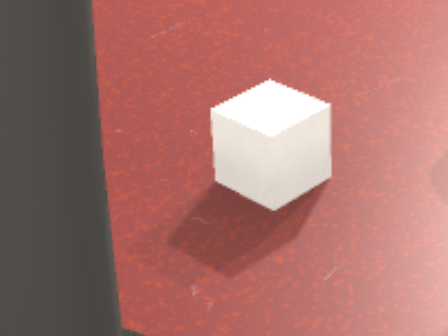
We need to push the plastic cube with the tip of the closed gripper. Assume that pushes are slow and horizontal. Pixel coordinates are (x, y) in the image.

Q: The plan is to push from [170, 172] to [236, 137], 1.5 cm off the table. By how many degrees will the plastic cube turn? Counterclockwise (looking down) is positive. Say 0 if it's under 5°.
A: -33

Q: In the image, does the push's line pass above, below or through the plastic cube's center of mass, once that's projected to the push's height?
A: Above it

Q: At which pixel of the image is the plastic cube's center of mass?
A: [271, 143]

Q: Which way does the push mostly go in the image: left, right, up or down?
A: right
